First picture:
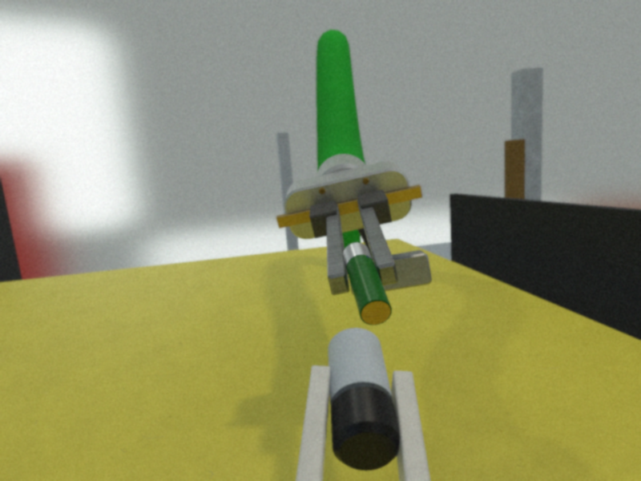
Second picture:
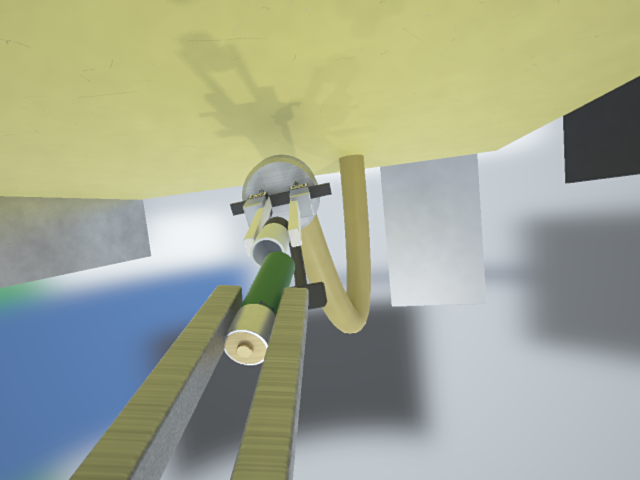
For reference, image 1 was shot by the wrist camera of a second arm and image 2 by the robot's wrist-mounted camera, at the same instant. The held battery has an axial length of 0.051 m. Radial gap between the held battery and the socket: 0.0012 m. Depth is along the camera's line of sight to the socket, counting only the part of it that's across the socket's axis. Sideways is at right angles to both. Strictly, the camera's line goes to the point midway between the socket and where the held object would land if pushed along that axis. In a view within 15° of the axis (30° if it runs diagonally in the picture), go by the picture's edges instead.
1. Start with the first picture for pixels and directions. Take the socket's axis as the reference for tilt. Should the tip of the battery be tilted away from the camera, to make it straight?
No

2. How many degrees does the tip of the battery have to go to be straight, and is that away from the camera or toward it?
5°, toward the camera

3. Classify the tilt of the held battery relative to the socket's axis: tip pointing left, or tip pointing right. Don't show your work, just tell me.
Right

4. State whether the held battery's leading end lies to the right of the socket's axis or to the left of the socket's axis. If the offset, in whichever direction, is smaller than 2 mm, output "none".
Right

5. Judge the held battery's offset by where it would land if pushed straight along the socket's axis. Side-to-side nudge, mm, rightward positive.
-10.9 mm

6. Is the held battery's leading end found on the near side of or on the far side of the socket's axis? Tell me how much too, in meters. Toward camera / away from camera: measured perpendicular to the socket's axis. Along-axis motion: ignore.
0.0074 m to the far side
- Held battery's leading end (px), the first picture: [376, 313]
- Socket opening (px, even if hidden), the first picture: [354, 349]
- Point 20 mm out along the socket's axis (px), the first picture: [350, 316]
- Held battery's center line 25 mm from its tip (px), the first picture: [364, 280]
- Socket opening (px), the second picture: [267, 254]
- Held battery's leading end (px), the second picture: [279, 265]
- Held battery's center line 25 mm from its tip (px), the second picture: [265, 298]
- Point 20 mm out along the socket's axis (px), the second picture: [260, 270]
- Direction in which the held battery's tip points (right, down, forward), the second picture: [0.09, -0.43, 0.90]
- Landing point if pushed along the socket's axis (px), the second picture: [286, 241]
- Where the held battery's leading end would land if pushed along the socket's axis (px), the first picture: [386, 360]
